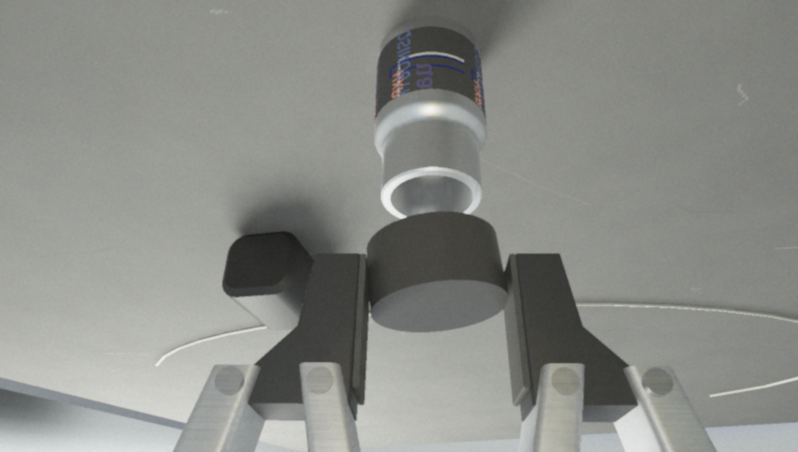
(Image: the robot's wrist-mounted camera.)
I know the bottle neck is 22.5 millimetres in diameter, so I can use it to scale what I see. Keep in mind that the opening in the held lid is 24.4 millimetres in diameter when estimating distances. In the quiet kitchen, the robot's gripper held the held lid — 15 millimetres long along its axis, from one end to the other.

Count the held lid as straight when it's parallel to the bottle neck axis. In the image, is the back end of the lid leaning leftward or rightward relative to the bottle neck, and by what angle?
Rightward, 6°

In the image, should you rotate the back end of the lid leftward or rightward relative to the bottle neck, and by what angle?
Leftward, 6°

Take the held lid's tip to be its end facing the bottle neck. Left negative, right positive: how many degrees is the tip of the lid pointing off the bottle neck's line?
-6°
